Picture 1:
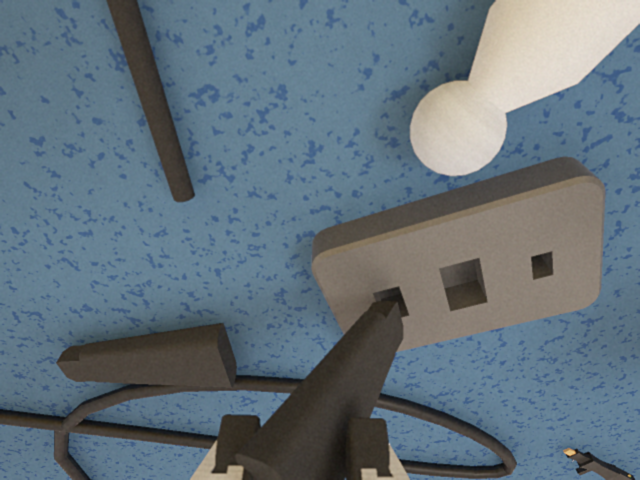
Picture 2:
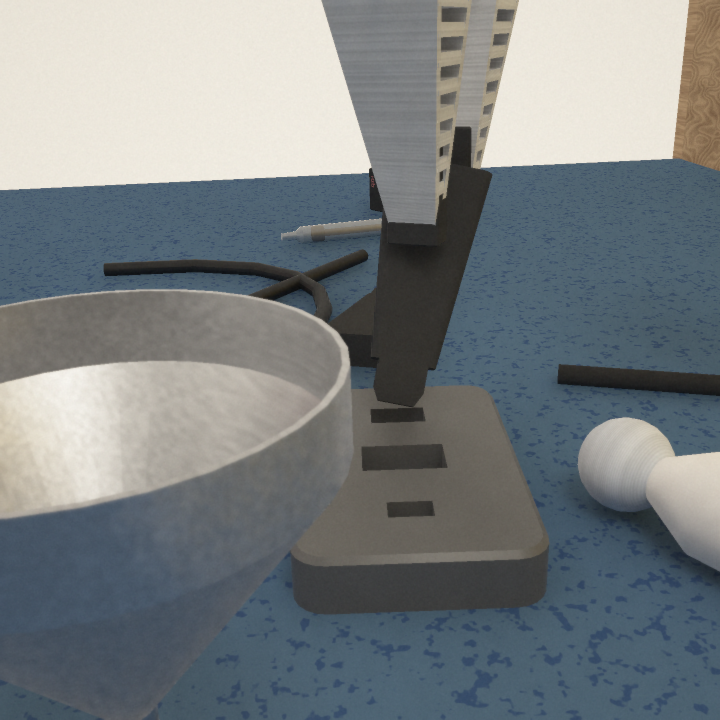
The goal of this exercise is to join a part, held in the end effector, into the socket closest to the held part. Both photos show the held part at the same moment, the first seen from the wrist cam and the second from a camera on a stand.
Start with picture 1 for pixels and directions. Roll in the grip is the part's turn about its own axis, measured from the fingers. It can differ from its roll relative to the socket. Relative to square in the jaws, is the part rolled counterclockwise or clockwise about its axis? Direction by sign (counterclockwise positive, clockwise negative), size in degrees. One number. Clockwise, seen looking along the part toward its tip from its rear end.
21.7

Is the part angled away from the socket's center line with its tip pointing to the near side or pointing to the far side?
far side

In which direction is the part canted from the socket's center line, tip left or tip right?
right

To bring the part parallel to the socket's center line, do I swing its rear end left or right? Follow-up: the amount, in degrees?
27.9 deg right

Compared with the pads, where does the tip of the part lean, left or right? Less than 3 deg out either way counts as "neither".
right

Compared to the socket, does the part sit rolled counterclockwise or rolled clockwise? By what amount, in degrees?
0.8 deg clockwise

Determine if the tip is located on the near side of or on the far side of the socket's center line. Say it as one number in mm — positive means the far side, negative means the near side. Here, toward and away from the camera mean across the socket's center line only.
0.5
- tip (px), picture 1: (392, 313)
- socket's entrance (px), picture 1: (391, 304)
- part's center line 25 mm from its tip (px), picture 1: (360, 366)
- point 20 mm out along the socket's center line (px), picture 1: (400, 353)
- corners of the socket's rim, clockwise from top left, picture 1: (372, 293), (399, 286), (409, 315), (384, 321)
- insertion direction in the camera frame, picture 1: [0.00, -0.60, 0.80]
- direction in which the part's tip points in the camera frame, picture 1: [0.49, -0.48, 0.73]
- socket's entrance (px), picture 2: (397, 415)
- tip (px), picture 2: (395, 403)
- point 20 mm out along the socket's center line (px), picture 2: (396, 346)
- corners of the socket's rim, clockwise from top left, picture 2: (370, 409), (422, 407), (425, 421), (371, 423)
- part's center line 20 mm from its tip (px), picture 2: (408, 332)
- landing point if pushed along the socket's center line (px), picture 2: (395, 414)
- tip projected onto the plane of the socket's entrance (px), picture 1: (391, 305)

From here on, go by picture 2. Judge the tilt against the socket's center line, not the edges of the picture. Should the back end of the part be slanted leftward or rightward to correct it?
It should be slanted leftward.

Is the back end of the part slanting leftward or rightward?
It slants rightward.
